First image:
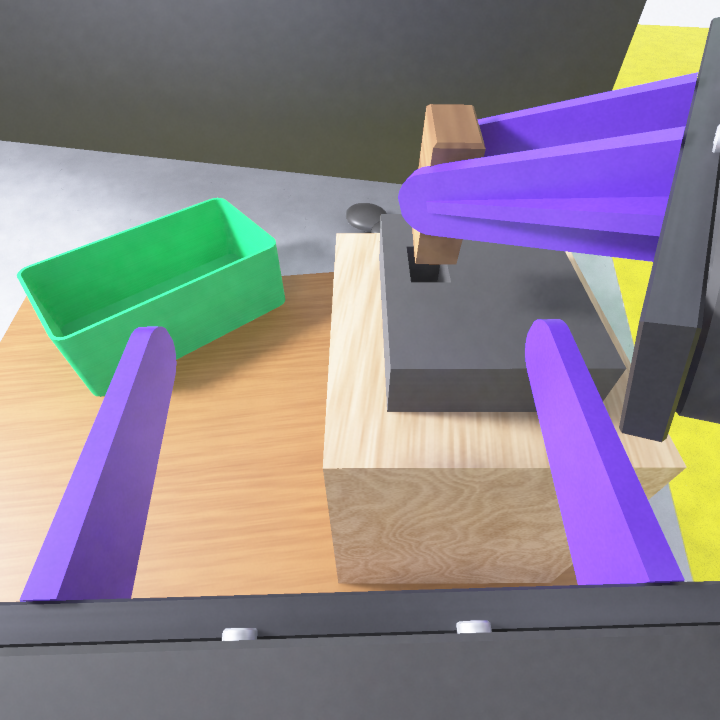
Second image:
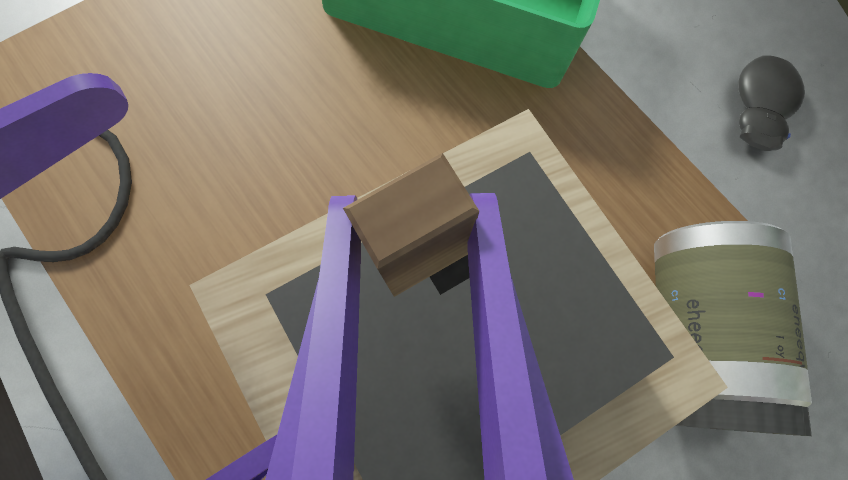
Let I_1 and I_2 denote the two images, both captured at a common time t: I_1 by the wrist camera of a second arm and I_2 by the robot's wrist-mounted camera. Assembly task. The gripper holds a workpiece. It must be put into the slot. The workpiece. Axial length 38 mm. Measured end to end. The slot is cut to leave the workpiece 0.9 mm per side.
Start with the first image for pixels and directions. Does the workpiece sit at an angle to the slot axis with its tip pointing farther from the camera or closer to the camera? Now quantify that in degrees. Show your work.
Tip at x=432, y=244
30 mm back along its center line: x=449, y=153
If it were straight, that would be at x=446, y=147
The difference has a component of 5.4 px closer to the camera
At about 1.66 px/mm, that's 5.4 / 1.66 = 3.3 mm
Its tail end leans asin(3.3 / 30) = 6° that way, so its tip points farther from the camera
Final answer: 6° farther
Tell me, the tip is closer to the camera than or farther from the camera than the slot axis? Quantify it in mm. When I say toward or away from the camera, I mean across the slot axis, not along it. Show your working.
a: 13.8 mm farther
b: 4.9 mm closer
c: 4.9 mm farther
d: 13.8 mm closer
The first image: tip at x=432, y=244, slot at x=427, y=263
The second image: tip at x=418, y=254, slot at x=460, y=253
Let g be the gap along the axis, d the offset away from the first image's camera, and s the offset to the right in the first image
s ≈ 0.7 mm
In the first image it looks 6.1 mm out along the axis: 0.81 g + 0.59 d = 6.1
In the second image it looks -9.0 mm across the axis (right is positive): 0.69 d + 0.72 s = -9.0
Solving: g = 17.6 mm, d = -13.8 mm
Final answer: d
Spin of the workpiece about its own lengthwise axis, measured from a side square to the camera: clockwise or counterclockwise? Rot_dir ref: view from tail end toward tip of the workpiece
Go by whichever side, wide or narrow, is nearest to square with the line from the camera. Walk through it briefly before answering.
Across its tip, its midline runs from x=415, y=244 to x=449, y=244
Square to the camera, that would run from x=416, y=241 to x=449, y=246
So it's rolled about 12° counterclockwise
Final answer: counterclockwise
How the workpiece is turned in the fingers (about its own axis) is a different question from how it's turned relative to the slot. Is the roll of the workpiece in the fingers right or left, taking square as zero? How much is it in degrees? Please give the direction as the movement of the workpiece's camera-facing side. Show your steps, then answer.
Across its tip, its midline runs from x=415, y=244 to x=449, y=244
Square in the fingers, that would run from x=417, y=238 to x=448, y=250
So it's rolled about 29° right
Final answer: 29° right
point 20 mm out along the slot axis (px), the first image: x=434, y=214
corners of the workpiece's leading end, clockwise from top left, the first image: x=414, y=225, x=446, y=226, x=452, y=264, x=417, y=264
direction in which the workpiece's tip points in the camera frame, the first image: [-0.01, 0.57, 0.82]
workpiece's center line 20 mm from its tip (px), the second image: x=414, y=233
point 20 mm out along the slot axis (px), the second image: x=471, y=230
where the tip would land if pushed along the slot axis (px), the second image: x=414, y=271
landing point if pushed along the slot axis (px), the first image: x=426, y=287
